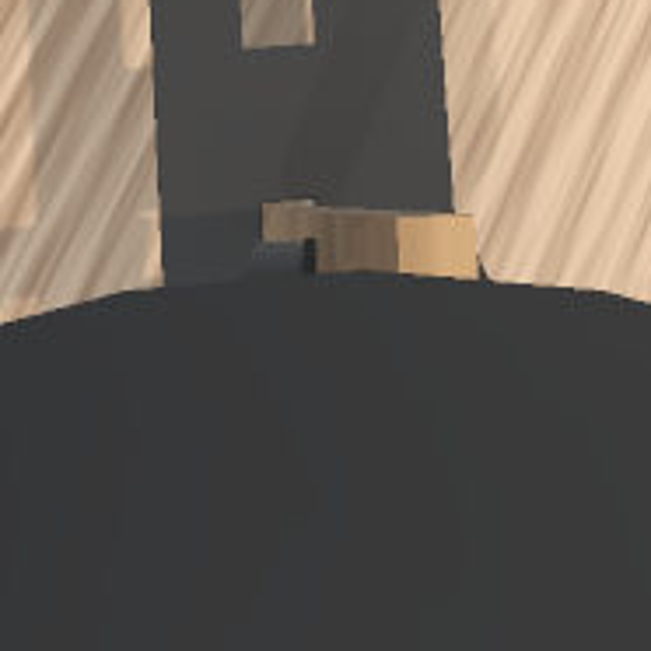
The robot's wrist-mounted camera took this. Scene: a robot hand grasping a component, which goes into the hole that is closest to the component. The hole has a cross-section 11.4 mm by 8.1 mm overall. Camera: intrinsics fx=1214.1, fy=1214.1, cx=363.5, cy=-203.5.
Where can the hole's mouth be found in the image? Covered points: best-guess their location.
(290, 240)
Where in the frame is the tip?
(290, 244)
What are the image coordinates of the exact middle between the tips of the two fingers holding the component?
(363, 271)
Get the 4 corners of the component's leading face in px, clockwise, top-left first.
(267, 208), (313, 206), (314, 280), (267, 282)
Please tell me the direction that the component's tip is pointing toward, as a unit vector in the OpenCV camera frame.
[-0.21, 0.30, 0.93]
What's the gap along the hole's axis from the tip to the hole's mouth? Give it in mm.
Can't tell exactly when looking along the axis: roughly 1 to 22 mm. A side view would help.
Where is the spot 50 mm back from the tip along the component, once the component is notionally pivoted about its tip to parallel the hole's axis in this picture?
(319, 360)
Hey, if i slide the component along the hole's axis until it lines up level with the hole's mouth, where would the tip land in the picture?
(288, 234)
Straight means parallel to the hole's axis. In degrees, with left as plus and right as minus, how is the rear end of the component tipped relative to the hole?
-5°
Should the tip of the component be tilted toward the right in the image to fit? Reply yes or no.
yes
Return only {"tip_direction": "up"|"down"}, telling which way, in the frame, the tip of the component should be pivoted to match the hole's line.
{"tip_direction": "up"}
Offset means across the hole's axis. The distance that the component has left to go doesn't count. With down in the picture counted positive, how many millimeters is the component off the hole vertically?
-1 mm
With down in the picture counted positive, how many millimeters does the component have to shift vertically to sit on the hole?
1 mm
